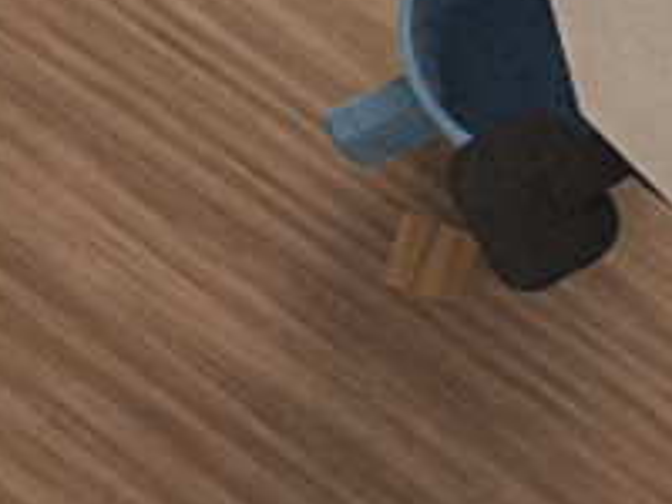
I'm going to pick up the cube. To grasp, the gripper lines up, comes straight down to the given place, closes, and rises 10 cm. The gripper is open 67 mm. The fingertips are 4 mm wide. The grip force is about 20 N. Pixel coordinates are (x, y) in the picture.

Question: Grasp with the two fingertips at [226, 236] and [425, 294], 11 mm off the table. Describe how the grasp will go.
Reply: A finger hits the cube on the way in.
